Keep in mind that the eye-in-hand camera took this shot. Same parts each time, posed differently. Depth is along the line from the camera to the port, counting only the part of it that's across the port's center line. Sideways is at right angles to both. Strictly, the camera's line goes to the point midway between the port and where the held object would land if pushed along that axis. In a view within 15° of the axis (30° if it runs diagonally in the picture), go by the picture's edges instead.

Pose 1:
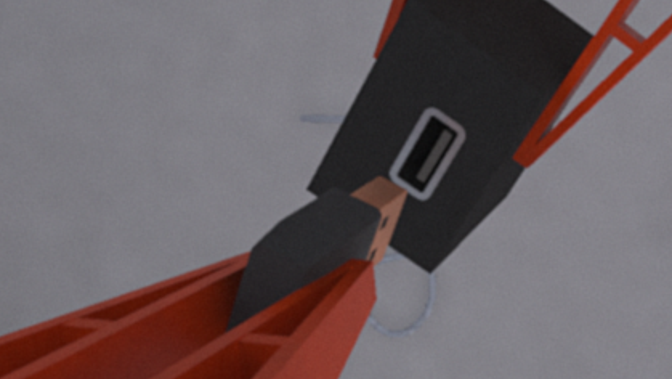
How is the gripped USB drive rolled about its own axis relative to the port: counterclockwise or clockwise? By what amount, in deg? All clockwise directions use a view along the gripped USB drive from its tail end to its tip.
10° counterclockwise
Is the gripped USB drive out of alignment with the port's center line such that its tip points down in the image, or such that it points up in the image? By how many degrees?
1° down
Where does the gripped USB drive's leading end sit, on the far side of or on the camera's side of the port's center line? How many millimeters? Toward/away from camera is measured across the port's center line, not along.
3 mm to the far side
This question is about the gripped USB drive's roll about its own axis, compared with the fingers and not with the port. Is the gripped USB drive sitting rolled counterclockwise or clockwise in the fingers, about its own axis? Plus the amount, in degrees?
23° clockwise

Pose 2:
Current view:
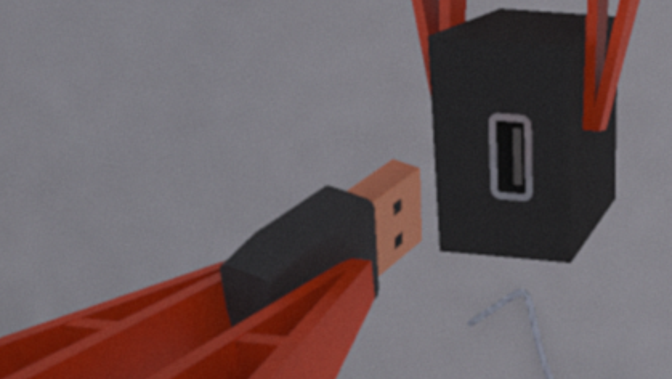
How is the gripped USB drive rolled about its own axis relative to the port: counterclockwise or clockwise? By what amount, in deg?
8° clockwise
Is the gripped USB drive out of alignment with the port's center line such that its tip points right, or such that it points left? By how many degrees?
13° right
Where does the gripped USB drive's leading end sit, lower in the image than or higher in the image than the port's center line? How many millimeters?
2 mm higher
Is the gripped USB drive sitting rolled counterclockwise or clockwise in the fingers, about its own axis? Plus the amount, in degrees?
8° clockwise

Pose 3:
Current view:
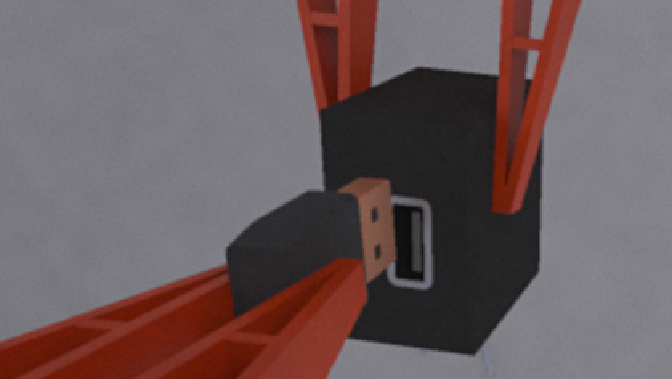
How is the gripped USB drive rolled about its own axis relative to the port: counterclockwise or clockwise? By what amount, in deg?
3° counterclockwise
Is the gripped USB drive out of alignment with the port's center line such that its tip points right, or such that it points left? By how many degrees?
0°
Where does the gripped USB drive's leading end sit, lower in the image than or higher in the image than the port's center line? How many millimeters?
7 mm higher
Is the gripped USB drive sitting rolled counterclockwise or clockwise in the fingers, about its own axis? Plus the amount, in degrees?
0°

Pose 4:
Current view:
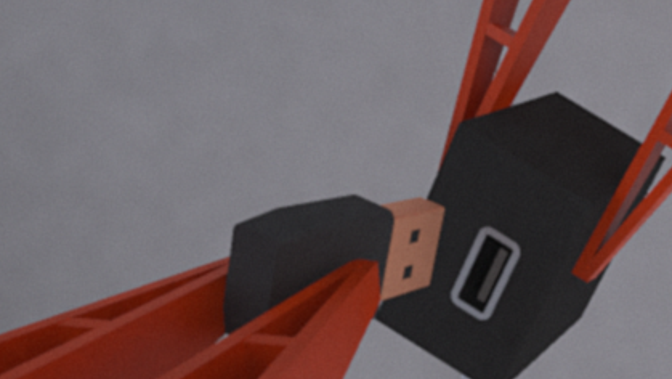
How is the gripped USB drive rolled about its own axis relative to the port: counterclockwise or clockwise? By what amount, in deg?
13° counterclockwise
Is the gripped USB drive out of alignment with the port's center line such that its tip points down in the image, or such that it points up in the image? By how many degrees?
8° down
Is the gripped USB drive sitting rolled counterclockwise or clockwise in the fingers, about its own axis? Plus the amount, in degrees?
14° clockwise

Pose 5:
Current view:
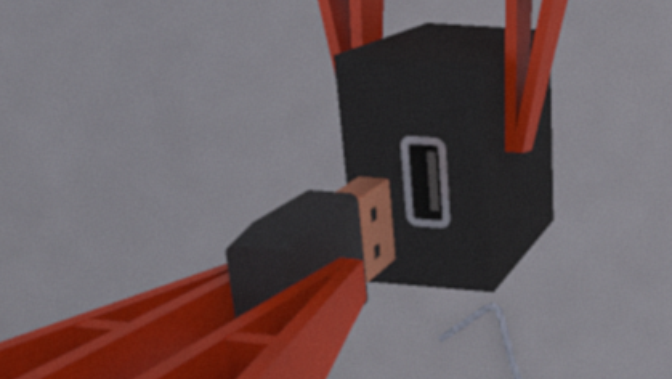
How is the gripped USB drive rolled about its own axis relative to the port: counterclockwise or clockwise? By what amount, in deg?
0°
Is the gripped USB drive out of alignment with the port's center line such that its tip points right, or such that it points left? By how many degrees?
0°
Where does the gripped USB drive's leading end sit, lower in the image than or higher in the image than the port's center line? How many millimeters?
0 mm
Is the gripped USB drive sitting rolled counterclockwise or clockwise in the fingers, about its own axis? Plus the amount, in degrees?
0°

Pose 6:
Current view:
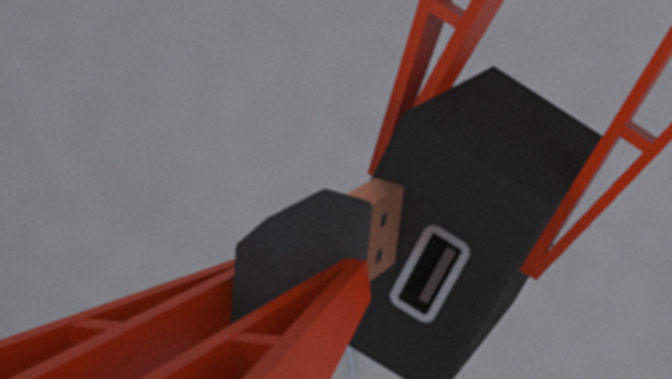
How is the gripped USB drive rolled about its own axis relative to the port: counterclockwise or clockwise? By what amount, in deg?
19° counterclockwise
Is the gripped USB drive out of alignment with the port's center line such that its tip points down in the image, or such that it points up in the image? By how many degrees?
2° down
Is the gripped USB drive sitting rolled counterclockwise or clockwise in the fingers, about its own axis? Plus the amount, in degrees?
11° clockwise

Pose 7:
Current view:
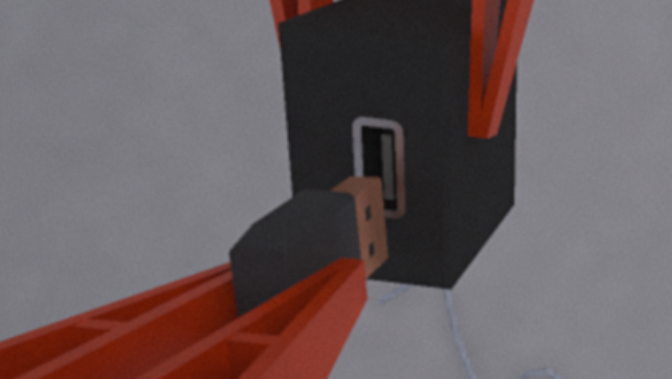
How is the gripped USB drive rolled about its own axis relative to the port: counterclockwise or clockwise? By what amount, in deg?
4° counterclockwise
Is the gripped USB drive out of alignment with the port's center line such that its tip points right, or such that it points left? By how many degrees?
1° left
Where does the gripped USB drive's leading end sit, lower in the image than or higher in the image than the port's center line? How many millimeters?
6 mm lower
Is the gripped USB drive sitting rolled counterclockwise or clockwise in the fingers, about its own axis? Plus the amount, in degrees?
0°

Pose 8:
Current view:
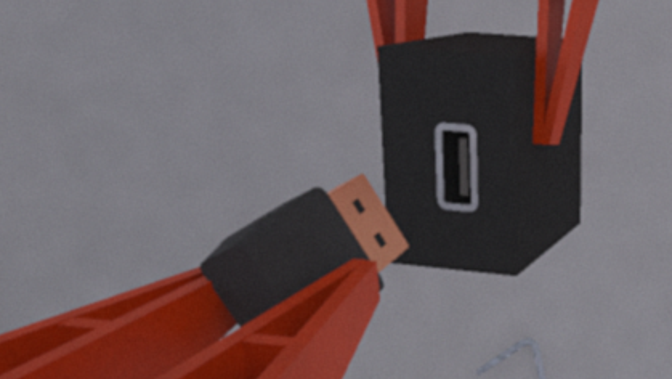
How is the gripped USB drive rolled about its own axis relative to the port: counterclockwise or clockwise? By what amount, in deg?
29° counterclockwise
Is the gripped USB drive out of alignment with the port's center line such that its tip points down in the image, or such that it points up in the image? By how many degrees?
6° up
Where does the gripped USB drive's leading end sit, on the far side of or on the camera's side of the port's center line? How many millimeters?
1 mm to the far side
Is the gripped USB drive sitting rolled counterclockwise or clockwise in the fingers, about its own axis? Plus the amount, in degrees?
29° counterclockwise
